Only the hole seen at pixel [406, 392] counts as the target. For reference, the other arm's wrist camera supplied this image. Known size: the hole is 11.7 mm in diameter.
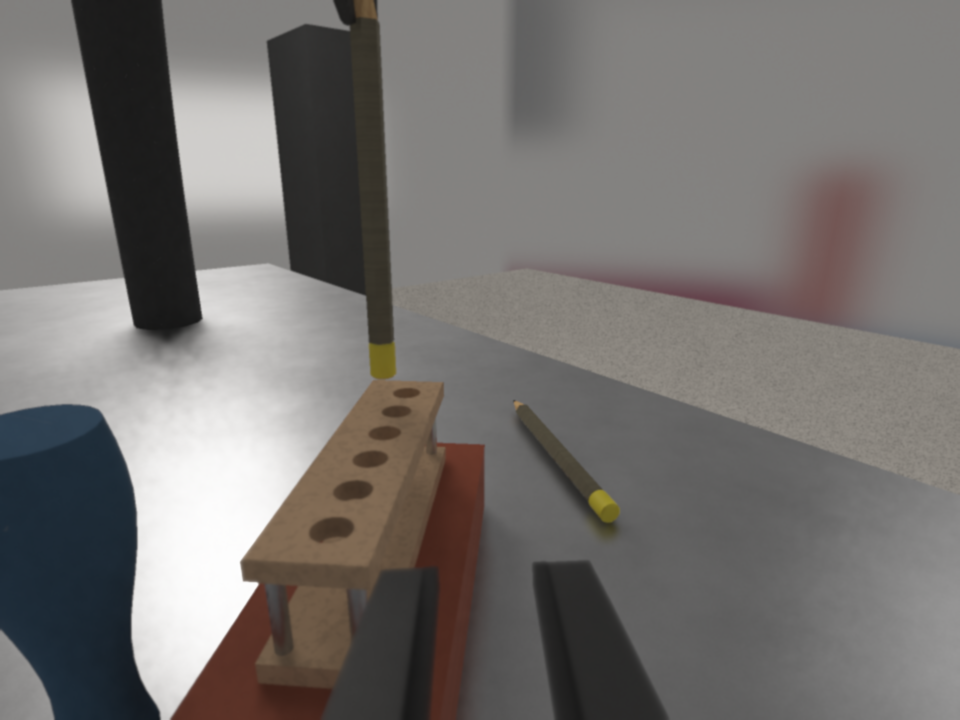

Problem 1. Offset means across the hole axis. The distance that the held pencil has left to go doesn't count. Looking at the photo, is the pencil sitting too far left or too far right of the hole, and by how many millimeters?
Too far left, 9.2 mm
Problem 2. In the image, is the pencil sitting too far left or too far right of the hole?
Left
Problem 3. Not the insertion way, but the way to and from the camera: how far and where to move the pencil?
2.9 mm farther from the camera
